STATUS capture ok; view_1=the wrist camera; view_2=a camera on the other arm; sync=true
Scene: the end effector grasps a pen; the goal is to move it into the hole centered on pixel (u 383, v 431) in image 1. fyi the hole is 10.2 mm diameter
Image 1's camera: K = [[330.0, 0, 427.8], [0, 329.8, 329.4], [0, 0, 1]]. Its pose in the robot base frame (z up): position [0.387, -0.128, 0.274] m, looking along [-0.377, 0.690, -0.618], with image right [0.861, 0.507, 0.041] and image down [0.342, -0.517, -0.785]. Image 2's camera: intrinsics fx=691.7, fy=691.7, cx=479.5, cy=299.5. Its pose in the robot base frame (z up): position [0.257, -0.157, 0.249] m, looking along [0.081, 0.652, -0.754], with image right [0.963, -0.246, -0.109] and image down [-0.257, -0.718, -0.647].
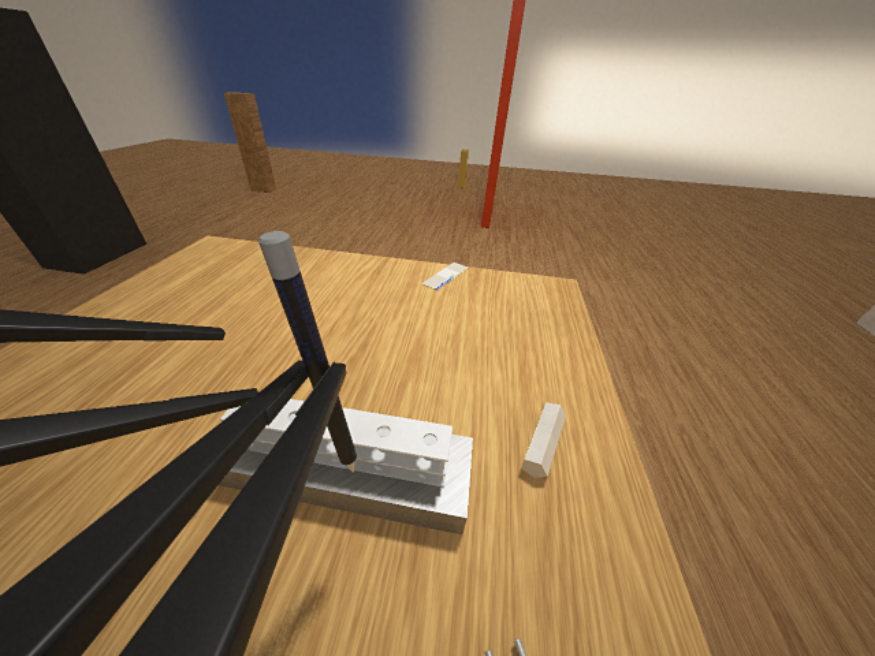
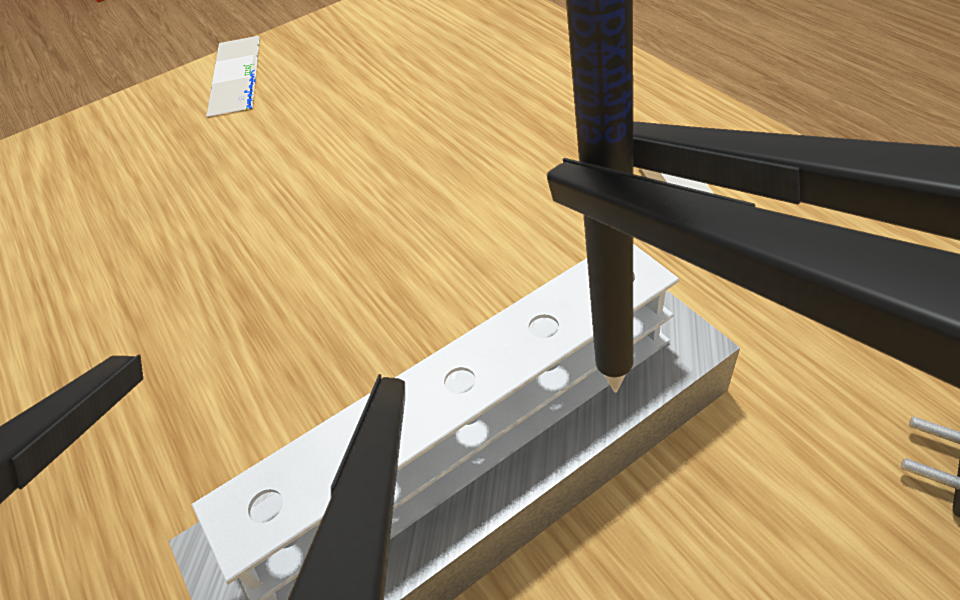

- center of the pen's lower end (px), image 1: (353, 471)
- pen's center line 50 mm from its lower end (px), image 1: (335, 419)
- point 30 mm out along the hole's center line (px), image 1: (381, 404)
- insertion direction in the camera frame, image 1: [-0.04, 0.79, 0.62]
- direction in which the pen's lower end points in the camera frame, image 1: [0.04, 0.79, 0.61]
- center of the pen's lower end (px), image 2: (615, 391)
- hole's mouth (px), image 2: (543, 326)
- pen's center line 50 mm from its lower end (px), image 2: (610, 278)
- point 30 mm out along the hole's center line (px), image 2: (539, 264)
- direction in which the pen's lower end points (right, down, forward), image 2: [0.17, 0.60, 0.78]
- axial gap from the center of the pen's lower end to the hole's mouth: 16.3 mm
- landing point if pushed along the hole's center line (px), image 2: (613, 421)
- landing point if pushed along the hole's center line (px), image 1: (355, 484)
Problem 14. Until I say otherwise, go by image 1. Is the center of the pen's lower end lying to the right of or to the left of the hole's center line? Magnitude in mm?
left, 22.7 mm
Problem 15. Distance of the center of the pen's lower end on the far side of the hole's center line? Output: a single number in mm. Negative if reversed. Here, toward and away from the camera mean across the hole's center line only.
-35.2
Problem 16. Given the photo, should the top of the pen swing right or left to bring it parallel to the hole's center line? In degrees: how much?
right, 4.4 degrees
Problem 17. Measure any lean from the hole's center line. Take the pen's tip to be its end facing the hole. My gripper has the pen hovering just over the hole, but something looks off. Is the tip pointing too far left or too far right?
Too far right.
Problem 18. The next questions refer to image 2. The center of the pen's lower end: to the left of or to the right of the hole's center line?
right
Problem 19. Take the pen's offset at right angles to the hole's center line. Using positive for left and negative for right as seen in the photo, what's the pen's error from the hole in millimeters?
-21.5 mm
